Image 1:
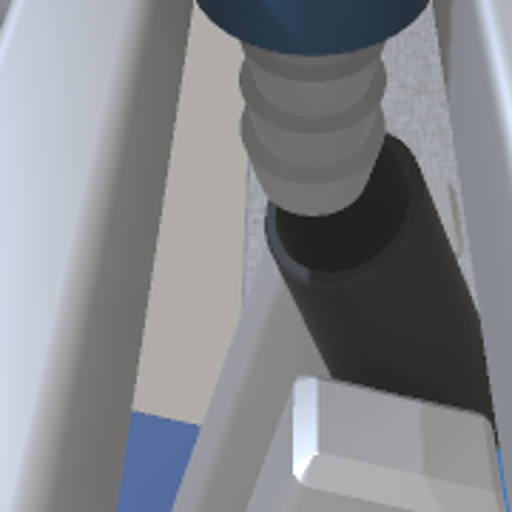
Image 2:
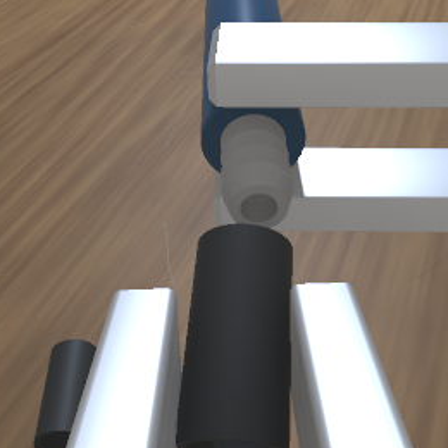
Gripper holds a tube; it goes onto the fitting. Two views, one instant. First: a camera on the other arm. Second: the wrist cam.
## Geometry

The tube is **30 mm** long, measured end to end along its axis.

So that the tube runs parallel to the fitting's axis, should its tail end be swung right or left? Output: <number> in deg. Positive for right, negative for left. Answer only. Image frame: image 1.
-18
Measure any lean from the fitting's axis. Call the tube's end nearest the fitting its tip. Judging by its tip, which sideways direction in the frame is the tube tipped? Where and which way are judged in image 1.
Left
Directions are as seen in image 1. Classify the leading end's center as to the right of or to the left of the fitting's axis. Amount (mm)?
3 mm right
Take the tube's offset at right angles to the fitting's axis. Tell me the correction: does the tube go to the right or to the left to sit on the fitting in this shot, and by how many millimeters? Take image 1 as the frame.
To the left, 3 millimeters
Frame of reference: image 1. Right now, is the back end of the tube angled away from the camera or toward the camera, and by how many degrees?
Away from the camera, 6 degrees
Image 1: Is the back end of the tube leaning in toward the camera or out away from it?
away
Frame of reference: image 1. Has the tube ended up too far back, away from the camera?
Yes
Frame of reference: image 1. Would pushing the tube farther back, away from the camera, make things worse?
Yes
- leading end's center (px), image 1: (342,199)
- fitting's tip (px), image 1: (312,167)
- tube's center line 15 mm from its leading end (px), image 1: (390,309)
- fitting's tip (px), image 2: (258,208)
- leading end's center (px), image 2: (245,246)
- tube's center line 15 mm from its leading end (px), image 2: (238,340)
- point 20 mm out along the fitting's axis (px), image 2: (267,303)
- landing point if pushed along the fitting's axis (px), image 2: (243,220)
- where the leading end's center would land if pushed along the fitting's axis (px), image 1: (342,143)
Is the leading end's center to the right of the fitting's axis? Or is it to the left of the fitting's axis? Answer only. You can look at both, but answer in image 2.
left
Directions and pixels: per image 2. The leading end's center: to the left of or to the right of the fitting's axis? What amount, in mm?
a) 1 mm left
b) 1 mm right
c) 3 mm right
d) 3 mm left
d
